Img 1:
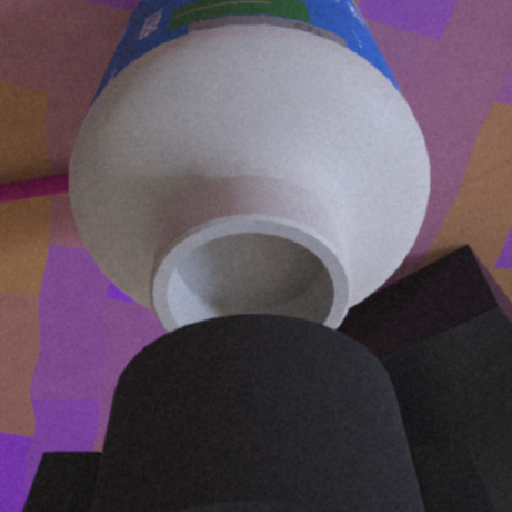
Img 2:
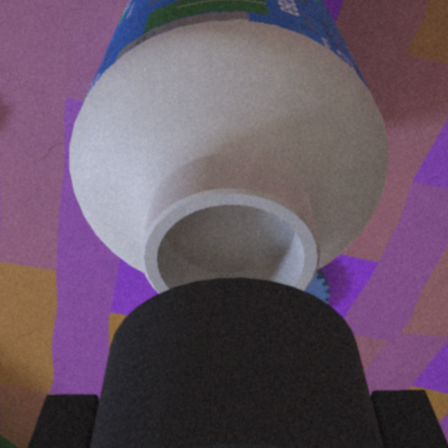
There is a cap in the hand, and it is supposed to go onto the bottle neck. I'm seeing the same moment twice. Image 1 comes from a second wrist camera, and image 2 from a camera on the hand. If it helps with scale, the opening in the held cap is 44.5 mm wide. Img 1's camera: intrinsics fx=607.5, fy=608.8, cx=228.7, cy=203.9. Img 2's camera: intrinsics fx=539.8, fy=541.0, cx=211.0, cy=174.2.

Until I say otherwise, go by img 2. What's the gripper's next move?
It's lined up and straight, so slide it straight on.
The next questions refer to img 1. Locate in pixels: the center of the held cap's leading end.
[253, 412]
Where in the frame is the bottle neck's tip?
[250, 298]
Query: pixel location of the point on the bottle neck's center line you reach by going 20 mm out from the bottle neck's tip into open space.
[252, 373]
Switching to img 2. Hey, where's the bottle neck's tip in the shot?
[230, 262]
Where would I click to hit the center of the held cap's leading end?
[233, 363]
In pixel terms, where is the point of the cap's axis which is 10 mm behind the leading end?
[234, 410]
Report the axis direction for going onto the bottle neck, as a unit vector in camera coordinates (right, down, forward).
[0.01, -0.57, 0.82]
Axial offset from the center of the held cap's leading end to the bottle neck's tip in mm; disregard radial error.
28.6 mm
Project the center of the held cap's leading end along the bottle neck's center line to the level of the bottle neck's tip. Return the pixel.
[230, 262]
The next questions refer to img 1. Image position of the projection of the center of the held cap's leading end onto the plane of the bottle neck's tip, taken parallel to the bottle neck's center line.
[250, 298]
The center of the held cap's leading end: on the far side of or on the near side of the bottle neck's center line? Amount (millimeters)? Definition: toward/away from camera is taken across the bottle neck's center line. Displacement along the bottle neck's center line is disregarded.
0.0 mm
